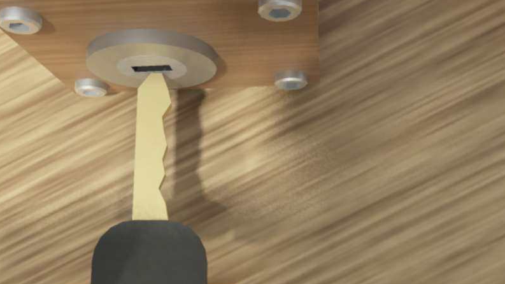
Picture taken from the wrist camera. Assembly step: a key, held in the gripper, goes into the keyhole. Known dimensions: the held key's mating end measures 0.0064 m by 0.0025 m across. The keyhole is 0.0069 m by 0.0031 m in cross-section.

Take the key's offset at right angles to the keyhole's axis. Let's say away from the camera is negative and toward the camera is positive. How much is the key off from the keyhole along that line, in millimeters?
-3.1 mm

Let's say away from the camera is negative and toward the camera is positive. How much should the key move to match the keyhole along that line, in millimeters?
+3.1 mm

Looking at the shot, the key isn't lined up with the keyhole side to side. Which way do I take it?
Left

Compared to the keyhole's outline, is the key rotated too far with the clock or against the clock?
with
